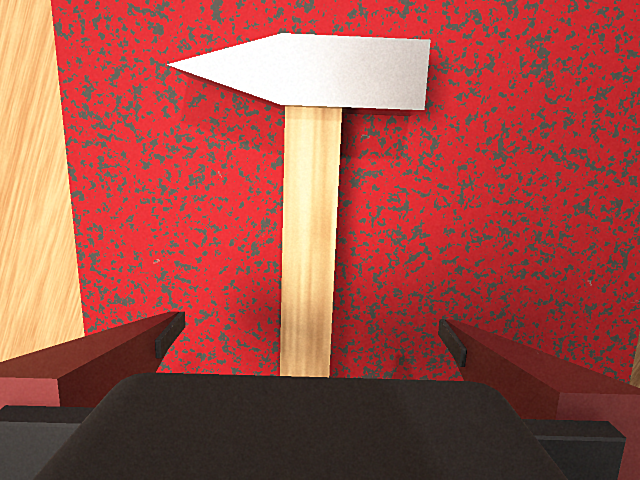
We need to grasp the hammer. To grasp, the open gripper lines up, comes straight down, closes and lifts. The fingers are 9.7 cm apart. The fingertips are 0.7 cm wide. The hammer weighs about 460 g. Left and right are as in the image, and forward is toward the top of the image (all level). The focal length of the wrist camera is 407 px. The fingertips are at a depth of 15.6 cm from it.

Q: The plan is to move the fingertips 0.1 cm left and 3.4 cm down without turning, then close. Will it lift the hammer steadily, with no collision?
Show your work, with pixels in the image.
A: Open fingertips: (207, 290) and (415, 296)
Their height above the table: 1.4 cm
Way in: clear.
The fingers overlap it by 0.6 cm from their tips.
Width at the pads: 2.3 cm
Once gripped, the pads press on it head-on.
Weight: about 460 g
Center of mass: (321, 104), 8.4 cm horizontally from the middle of where it's gripped
That's more twist than the pads can resist.
Answer: No

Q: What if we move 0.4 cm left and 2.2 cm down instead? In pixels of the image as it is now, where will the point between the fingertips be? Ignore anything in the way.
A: (303, 302)

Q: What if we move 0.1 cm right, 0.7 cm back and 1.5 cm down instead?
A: (314, 323)
